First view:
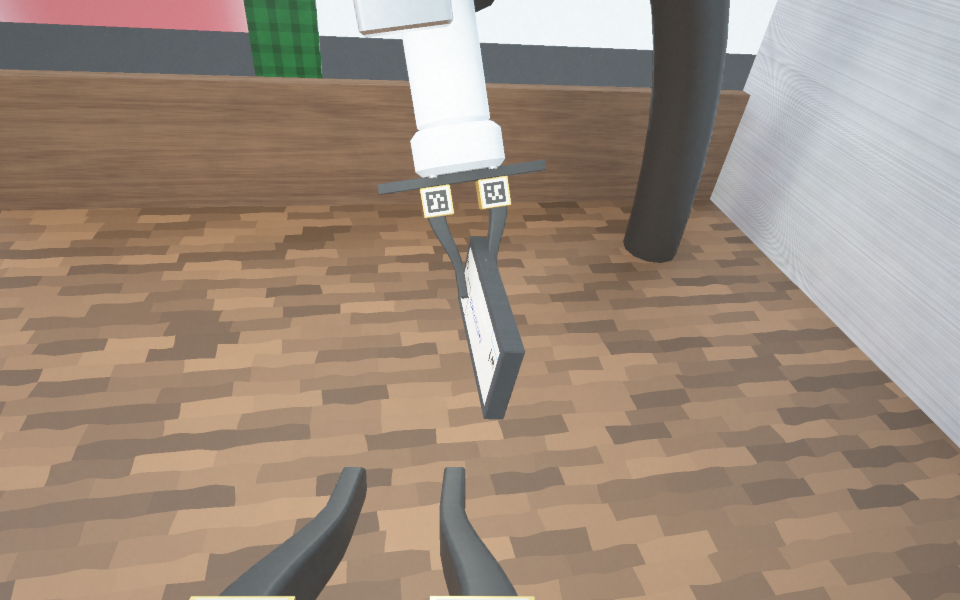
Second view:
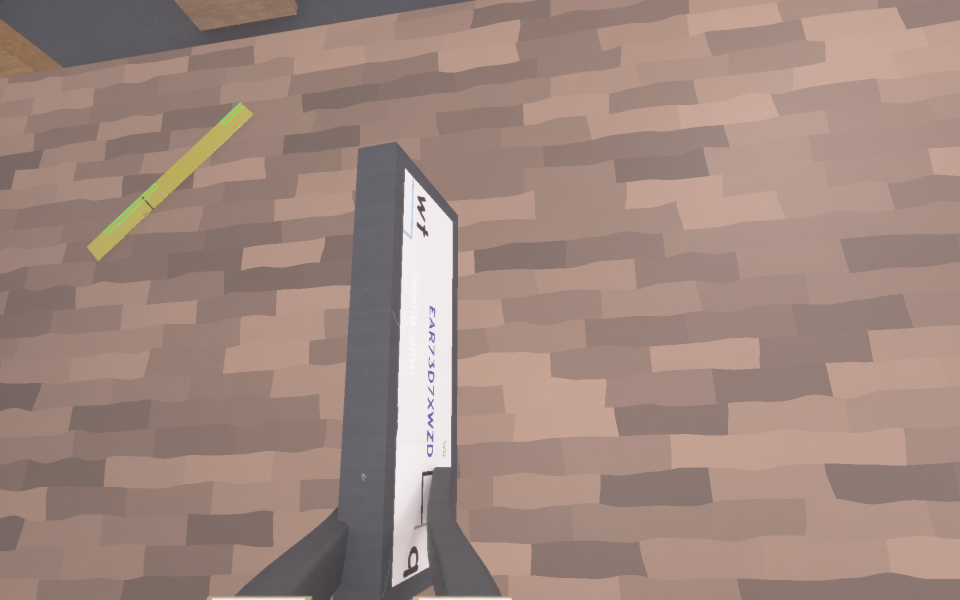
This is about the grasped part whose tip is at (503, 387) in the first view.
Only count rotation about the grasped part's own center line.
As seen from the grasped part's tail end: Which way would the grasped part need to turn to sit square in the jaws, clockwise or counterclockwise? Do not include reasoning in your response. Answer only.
clockwise
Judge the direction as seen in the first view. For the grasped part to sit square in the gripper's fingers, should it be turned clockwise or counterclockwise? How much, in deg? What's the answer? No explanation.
counterclockwise, 17 degrees
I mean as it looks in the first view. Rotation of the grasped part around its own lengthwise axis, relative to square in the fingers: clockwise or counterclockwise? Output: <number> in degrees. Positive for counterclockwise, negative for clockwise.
-17
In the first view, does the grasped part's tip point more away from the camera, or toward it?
toward
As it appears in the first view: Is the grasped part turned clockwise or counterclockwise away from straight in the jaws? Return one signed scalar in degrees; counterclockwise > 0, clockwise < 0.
-17
